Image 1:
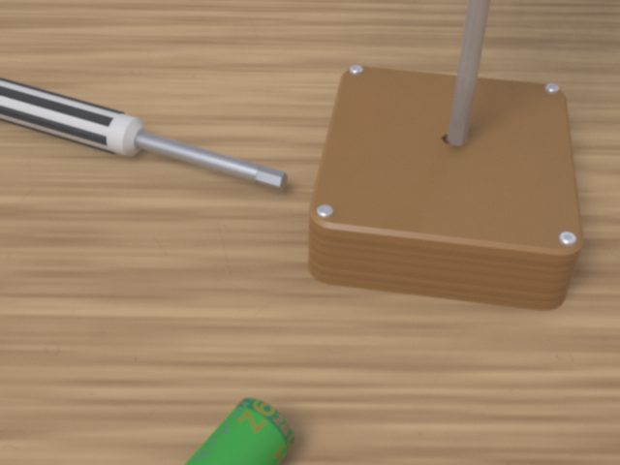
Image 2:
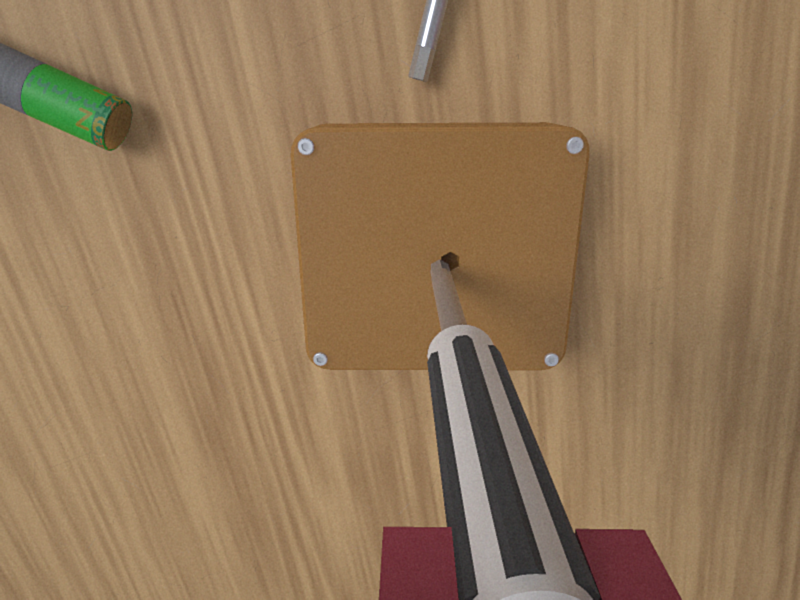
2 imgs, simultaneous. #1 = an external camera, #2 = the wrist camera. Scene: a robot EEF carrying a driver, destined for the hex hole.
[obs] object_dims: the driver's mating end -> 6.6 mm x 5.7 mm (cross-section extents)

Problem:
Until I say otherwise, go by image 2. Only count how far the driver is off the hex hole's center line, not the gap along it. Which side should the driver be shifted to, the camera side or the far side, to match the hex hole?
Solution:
The camera side, 1.0 mm.
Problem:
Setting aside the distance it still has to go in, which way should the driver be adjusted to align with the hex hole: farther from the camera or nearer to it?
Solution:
Nearer
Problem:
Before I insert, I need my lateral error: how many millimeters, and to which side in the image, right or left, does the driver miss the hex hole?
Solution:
4.1 mm, left
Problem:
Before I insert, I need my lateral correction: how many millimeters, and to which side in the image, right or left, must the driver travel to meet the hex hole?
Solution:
4.1 mm, right
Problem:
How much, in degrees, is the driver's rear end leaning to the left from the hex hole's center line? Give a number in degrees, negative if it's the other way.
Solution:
-1.5
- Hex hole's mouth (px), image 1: [450, 138]
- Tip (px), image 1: [456, 141]
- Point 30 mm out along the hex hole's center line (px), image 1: [462, 63]
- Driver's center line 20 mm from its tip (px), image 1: [464, 91]
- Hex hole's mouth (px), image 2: [450, 261]
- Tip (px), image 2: [439, 268]
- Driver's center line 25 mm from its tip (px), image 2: [445, 294]
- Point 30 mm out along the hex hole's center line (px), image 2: [457, 292]
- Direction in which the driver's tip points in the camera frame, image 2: [-0.01, -0.36, 0.93]
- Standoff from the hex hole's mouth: 1.7 mm
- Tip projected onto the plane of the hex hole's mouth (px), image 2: [439, 267]
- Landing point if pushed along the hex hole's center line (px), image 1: [456, 145]
